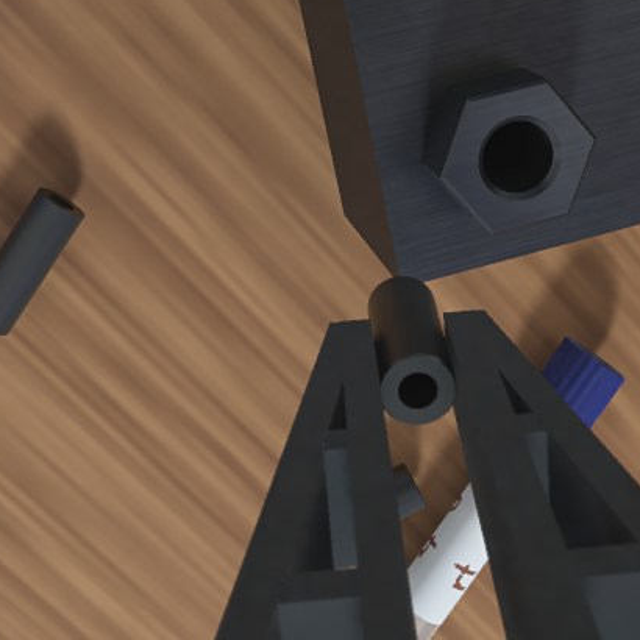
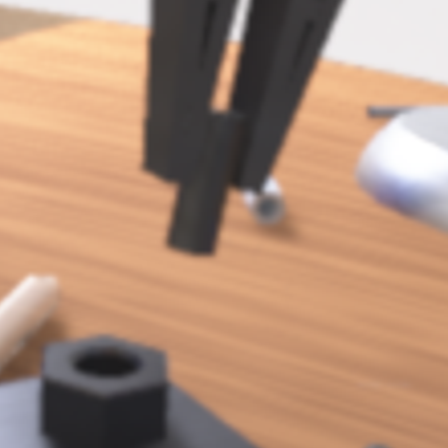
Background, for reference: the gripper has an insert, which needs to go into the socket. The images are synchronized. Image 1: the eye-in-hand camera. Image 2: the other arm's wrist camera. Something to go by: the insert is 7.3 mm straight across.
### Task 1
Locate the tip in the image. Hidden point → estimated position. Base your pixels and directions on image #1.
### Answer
[401, 307]
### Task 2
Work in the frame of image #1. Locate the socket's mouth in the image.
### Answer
[520, 158]
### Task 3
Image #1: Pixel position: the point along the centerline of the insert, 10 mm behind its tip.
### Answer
[409, 347]
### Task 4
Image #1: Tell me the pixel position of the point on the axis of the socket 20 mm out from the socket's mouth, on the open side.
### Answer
[588, 202]
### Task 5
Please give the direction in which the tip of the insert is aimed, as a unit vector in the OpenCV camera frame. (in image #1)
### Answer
[-0.03, -0.29, 0.96]
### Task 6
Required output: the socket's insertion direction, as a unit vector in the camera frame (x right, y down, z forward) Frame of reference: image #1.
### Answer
[-0.20, -0.23, 0.95]
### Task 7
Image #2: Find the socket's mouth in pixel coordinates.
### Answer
[105, 361]
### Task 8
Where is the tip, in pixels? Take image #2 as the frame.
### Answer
[189, 249]
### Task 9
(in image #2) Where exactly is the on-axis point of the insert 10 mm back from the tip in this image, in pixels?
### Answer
[205, 179]
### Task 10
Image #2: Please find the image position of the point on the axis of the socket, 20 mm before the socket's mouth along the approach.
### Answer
[113, 214]
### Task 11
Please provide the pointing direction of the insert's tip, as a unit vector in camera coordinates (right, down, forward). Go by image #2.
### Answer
[-0.21, 0.88, 0.42]
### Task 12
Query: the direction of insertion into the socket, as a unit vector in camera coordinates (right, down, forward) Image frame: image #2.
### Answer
[-0.08, 0.84, 0.54]
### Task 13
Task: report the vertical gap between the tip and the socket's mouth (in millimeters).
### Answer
9.5
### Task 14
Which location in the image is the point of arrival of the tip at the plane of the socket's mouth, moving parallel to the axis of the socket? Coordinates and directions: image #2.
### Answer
[184, 311]
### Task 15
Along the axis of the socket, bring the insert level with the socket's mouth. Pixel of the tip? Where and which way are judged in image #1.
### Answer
[380, 280]
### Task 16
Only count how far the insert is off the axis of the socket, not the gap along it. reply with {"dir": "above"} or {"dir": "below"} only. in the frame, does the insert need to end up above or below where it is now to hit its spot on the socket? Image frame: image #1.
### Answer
{"dir": "above"}
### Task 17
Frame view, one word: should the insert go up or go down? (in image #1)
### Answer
up
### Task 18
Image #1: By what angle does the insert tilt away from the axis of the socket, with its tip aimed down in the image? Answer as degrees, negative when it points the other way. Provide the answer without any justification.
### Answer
-3
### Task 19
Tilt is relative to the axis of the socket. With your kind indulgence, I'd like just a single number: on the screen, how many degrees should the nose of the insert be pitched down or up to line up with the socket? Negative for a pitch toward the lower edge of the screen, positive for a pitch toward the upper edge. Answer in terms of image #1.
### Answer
-3°
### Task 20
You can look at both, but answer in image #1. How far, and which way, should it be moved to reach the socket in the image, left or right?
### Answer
16.1 mm right
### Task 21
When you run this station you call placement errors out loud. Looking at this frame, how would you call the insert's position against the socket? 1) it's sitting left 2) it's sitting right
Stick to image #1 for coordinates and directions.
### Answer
1
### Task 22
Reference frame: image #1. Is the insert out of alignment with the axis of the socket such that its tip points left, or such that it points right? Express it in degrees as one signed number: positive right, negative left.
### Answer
+10
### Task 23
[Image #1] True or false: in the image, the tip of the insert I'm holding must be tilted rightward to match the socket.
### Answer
False
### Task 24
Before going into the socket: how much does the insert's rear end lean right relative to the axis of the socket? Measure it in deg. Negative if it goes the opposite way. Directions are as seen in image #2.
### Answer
+8
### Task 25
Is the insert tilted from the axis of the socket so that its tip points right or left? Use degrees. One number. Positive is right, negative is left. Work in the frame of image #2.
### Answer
-8
